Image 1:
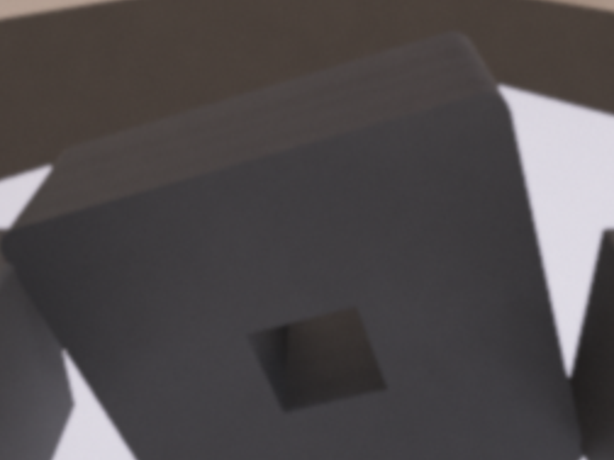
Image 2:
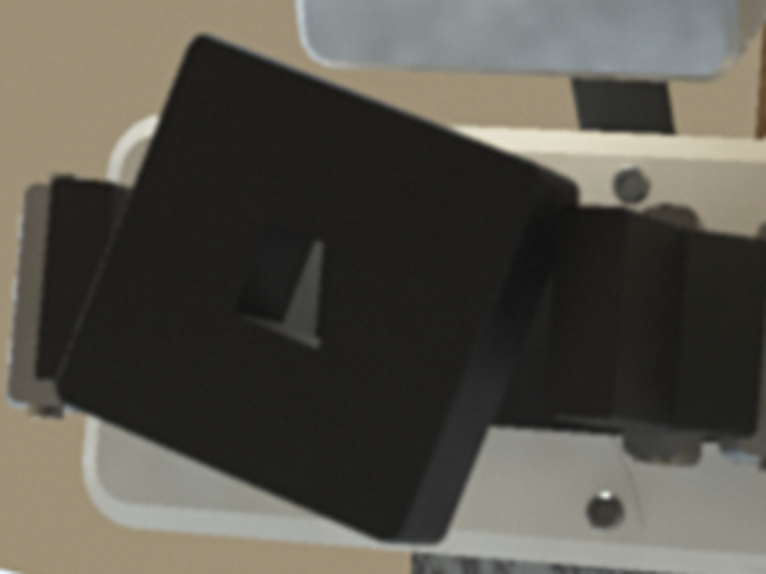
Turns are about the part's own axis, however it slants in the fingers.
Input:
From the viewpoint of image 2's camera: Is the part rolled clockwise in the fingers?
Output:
Yes
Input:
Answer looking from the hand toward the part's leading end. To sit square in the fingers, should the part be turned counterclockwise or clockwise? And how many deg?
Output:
Clockwise, 18°
